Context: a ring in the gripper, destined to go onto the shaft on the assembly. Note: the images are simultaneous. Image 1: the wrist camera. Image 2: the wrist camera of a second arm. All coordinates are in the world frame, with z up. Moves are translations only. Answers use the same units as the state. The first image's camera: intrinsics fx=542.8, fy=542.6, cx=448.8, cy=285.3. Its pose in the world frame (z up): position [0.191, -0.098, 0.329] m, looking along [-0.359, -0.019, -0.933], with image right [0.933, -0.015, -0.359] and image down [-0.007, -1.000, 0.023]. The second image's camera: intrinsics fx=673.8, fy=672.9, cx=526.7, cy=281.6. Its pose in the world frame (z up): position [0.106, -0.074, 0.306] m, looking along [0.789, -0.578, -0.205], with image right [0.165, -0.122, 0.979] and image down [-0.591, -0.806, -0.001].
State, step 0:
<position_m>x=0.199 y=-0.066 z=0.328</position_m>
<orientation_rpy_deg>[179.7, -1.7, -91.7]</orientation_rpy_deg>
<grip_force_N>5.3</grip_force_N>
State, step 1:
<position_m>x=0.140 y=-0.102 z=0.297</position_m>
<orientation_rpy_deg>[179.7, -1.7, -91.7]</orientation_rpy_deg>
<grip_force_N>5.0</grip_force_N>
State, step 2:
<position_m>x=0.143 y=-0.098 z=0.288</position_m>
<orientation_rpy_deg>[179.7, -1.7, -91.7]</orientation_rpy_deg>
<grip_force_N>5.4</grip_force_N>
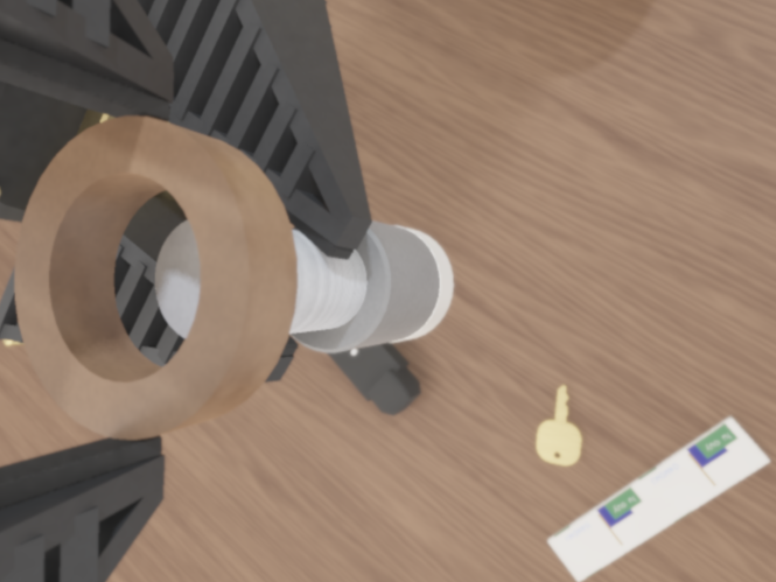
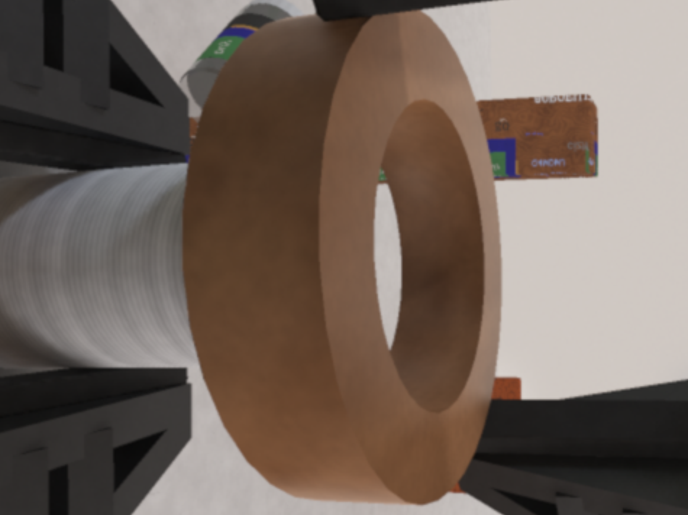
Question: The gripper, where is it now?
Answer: x=0.143 y=-0.098 z=0.288
